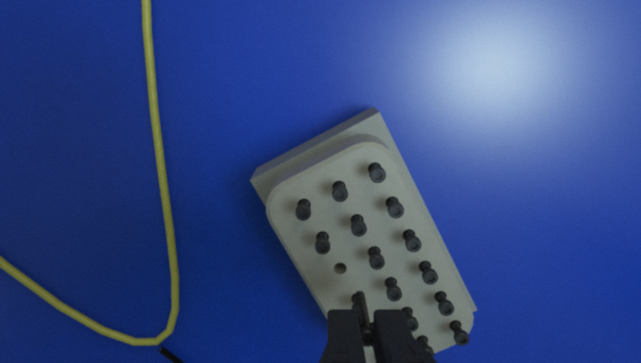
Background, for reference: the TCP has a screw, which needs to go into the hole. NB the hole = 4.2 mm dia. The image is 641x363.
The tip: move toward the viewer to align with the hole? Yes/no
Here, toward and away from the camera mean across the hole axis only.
yes

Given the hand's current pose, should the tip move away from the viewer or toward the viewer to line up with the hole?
toward

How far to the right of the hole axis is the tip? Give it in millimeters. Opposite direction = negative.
5
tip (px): (359, 294)
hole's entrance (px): (340, 268)
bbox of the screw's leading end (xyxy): [354, 290, 364, 299]
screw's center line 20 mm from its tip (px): (366, 334)
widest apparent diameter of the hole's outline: 13 px
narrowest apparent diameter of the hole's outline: 12 px
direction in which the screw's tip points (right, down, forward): [0.00, -0.26, 0.97]
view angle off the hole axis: 26°
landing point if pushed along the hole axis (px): (356, 275)
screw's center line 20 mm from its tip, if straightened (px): (366, 334)
